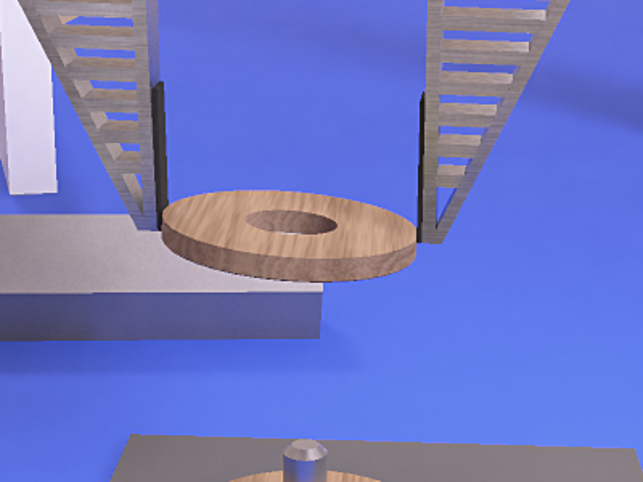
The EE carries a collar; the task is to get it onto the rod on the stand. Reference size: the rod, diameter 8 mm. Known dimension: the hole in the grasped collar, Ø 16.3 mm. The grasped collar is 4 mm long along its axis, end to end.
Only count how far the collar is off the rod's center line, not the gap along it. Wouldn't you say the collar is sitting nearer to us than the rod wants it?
No

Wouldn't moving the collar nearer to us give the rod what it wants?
Yes

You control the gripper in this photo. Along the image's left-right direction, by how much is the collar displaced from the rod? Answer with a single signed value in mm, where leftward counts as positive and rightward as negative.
+3 mm

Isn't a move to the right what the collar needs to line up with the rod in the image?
Yes

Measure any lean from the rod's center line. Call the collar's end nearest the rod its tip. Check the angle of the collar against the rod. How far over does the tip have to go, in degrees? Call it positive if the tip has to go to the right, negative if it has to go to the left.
+4°

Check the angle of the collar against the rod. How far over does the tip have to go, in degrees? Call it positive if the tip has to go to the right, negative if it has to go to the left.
+4°
